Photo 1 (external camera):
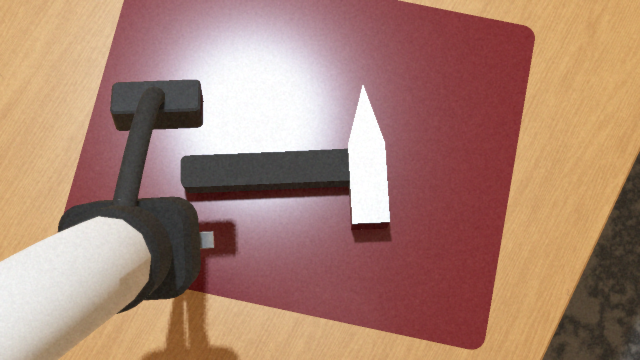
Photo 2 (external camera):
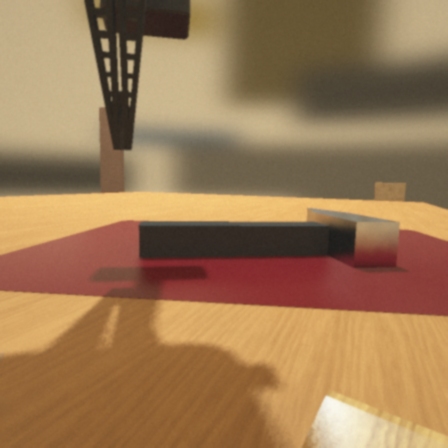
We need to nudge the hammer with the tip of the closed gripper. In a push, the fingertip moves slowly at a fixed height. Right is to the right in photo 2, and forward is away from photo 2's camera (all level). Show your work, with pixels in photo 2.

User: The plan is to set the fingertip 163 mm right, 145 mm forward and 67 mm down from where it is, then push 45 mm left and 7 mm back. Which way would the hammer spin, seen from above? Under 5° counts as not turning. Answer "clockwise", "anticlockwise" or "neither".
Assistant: Center of mass: (333, 234)
Path: (327, 234) to (284, 234)
Looking along the push, its line passes 63 mm right of the center of mass.
Pushing on the right turns it counterclockwise.
Answer: anticlockwise
